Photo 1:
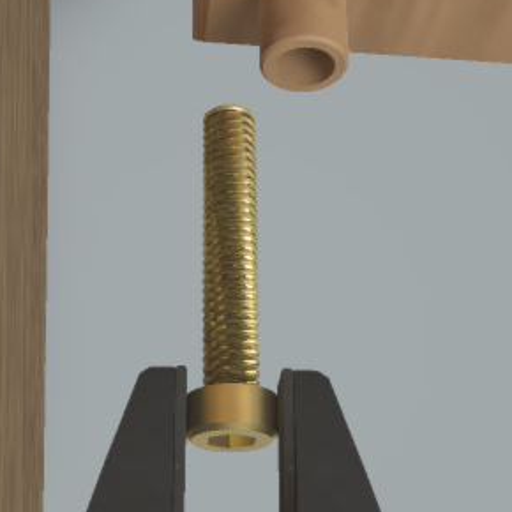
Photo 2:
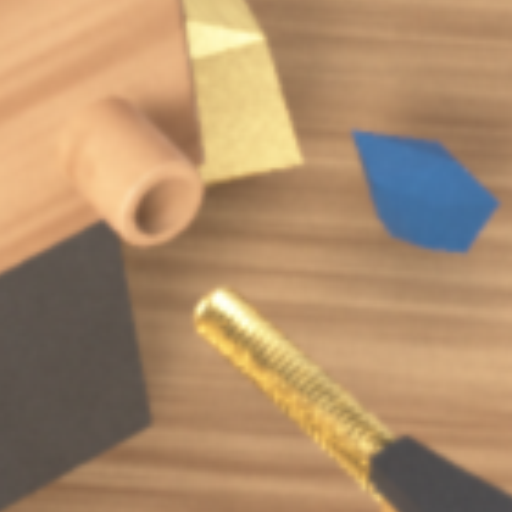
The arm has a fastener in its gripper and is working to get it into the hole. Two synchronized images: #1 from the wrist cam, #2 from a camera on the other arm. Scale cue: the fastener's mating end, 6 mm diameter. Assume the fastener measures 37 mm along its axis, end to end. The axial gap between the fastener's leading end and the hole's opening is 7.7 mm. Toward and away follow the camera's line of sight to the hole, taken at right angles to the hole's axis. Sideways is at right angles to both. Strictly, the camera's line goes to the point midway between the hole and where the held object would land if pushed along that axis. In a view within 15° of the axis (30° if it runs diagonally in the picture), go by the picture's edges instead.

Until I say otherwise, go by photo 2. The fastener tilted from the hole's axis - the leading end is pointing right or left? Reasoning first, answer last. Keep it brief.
Leading end at [215, 309]
20 mm back along its center line: [336, 421]
If it were straight, that would be at [330, 427]
The difference has a component of 8.0 px right
At about 9.95 px/mm, that's 8.0 / 9.95 = 0.8 mm
Its back end leans asin(0.8 / 20) = 2° that way, so its leading end points left
Final answer: Left
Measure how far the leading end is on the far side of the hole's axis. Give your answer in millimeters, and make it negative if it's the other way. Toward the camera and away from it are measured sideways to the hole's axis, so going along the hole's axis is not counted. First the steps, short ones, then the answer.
Photo 2: leading end at [215, 309], hole at [163, 206]
Photo 1: leading end at [229, 118], hole at [304, 67]
Let g be the gap along the axis, d the offset away from photo 2's camera, and s the offset to the right in photo 2
s ≈ -3.7 mm
In photo 2 it looks 10.9 mm out along the axis: 0.78 g + 0.62 d = 10.9
In photo 1 it looks -8.5 mm across the axis (right is positive): -0.97 d + 0.24 s = -8.5
Solving: g = 7.7 mm, d = 7.8 mm
Final answer: +7.8
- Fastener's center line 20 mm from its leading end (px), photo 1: [230, 282]
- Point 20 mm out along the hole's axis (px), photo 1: [309, 218]
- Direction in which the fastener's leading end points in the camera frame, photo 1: [-0.01, -0.93, 0.36]
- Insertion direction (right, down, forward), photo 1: [0.00, -0.92, 0.40]
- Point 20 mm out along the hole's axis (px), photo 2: [278, 322]
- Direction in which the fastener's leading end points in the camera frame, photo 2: [-0.68, -0.63, 0.38]
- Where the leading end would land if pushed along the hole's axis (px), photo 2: [172, 266]
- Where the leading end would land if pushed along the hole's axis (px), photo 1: [229, 61]
